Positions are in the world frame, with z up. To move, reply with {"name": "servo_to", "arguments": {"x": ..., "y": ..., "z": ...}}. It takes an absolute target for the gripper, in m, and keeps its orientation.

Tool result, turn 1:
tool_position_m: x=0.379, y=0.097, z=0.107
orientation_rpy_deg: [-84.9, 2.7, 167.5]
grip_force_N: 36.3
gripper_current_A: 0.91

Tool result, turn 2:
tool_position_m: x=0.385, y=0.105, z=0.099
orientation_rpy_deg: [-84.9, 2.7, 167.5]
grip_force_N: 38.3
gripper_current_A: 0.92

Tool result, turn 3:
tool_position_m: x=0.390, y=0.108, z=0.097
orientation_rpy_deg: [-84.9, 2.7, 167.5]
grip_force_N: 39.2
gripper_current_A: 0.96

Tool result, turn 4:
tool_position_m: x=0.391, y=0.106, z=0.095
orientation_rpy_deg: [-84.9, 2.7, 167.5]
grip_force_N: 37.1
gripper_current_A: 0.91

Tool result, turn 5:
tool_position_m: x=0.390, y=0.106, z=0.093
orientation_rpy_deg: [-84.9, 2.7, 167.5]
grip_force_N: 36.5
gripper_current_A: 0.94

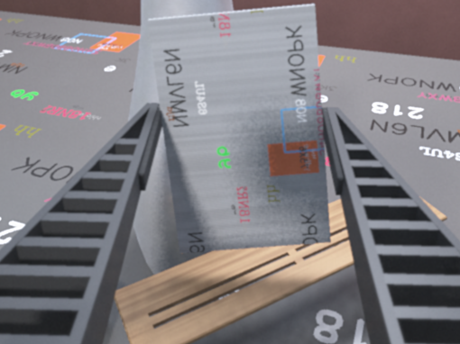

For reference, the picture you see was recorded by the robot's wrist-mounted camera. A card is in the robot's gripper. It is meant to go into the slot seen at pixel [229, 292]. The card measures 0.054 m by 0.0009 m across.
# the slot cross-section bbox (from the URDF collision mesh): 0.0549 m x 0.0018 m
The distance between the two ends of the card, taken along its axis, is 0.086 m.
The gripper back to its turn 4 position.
{"name": "servo_to", "arguments": {"x": 0.391, "y": 0.106, "z": 0.095}}
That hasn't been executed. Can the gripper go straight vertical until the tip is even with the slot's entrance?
{"name": "servo_to", "arguments": {"x": 0.390, "y": 0.106, "z": 0.083}}
